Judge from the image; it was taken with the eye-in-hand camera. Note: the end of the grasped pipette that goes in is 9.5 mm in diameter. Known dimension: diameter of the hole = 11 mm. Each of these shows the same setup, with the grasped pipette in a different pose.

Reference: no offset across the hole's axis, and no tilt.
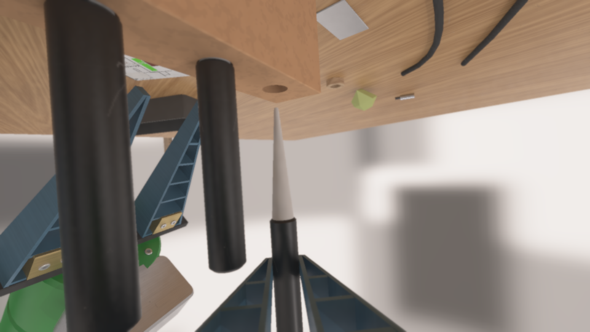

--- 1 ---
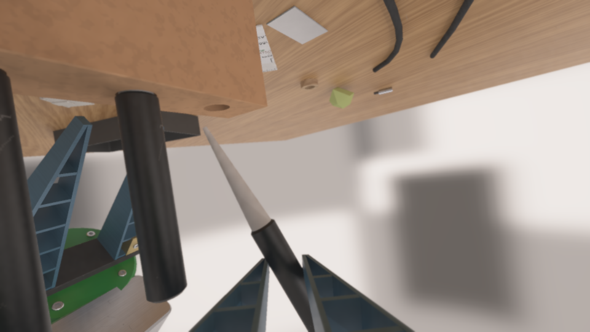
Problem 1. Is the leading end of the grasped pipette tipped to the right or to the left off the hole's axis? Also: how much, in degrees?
21 deg left

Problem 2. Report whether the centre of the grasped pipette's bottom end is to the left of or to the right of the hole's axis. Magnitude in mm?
6.1 mm left
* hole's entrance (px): (216, 107)
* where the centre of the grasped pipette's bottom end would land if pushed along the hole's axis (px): (201, 107)
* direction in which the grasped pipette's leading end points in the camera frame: [-0.49, -0.87, -0.06]

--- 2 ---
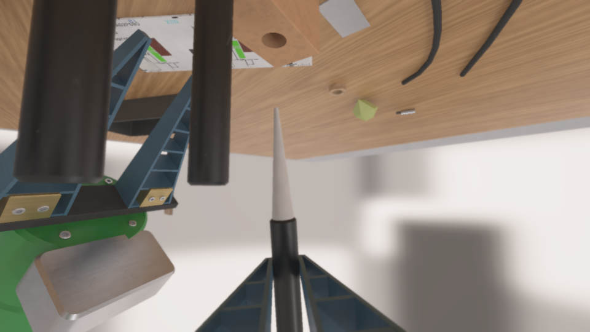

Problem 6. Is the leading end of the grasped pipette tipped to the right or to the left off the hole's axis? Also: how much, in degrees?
4 deg left

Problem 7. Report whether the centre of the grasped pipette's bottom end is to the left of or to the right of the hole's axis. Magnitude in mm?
1.1 mm right

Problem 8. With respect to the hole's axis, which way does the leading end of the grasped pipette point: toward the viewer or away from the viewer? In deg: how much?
6 deg toward
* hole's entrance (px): (274, 40)
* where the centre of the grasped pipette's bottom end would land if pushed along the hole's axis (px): (276, 42)
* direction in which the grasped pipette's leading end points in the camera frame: [-0.06, -1.00, -0.01]

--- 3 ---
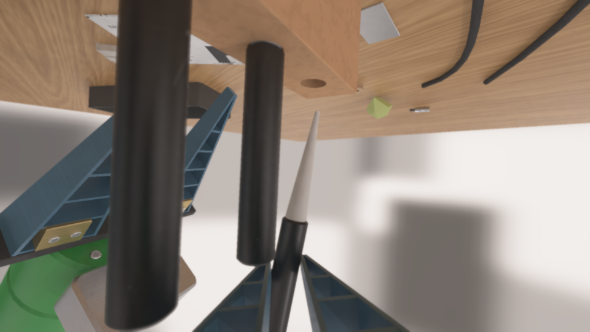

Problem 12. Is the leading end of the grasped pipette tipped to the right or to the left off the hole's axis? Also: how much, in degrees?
9 deg right

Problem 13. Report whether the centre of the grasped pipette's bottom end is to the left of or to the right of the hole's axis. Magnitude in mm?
2.4 mm right

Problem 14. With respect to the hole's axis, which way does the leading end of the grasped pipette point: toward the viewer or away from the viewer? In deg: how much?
1 deg away
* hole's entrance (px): (313, 83)
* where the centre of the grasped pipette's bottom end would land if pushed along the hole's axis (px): (318, 86)
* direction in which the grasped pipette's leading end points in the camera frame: [0.20, -0.98, 0.00]

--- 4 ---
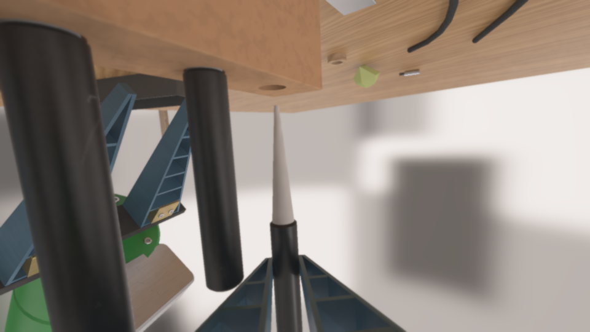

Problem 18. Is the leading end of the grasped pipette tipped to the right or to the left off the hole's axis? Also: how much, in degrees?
0 deg

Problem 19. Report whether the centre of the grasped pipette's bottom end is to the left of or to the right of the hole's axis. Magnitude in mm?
1.2 mm right

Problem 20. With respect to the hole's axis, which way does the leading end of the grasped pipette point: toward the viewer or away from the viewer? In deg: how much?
0 deg
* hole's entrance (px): (272, 87)
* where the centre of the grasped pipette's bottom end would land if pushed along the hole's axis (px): (275, 87)
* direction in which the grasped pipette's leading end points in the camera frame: [-0.05, -0.99, -0.13]

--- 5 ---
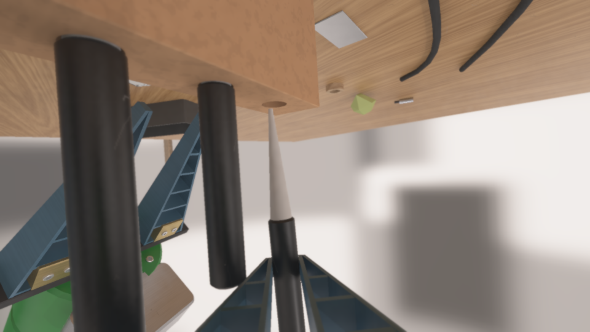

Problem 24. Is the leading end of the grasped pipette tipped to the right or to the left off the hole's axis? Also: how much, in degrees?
2 deg left

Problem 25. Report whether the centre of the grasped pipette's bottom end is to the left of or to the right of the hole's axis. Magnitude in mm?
1.9 mm left

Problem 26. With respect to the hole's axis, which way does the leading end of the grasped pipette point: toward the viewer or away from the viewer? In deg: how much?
1 deg away
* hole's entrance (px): (274, 104)
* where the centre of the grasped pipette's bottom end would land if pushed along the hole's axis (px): (270, 103)
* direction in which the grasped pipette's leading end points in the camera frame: [-0.10, -1.00, 0.00]

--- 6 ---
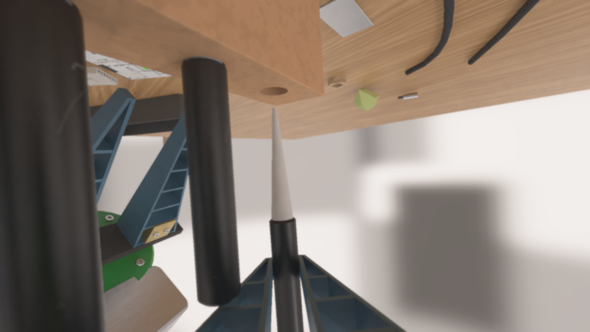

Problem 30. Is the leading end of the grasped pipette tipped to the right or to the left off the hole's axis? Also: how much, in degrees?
1 deg left

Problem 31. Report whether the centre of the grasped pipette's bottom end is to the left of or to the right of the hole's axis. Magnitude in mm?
0.2 mm left

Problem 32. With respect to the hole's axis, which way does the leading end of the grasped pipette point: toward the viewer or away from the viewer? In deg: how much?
0 deg
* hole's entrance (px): (273, 91)
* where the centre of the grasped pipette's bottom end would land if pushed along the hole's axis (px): (273, 98)
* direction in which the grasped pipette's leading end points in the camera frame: [-0.07, -1.00, -0.02]

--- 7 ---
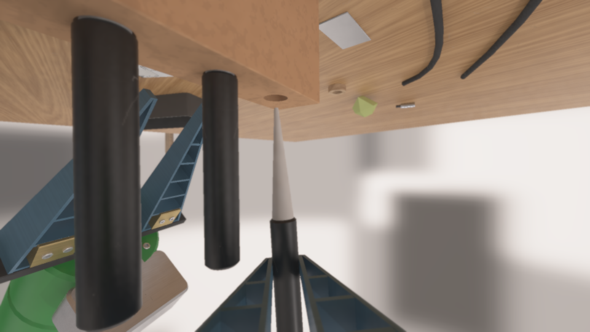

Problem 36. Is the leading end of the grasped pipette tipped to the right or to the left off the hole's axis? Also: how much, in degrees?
3 deg left

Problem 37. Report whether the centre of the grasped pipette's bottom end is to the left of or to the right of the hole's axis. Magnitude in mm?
0.2 mm right

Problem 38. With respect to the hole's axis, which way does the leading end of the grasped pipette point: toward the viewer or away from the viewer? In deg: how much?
0 deg
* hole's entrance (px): (275, 98)
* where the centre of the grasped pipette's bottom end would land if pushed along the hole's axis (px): (276, 94)
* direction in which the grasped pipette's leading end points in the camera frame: [-0.06, -1.00, -0.01]
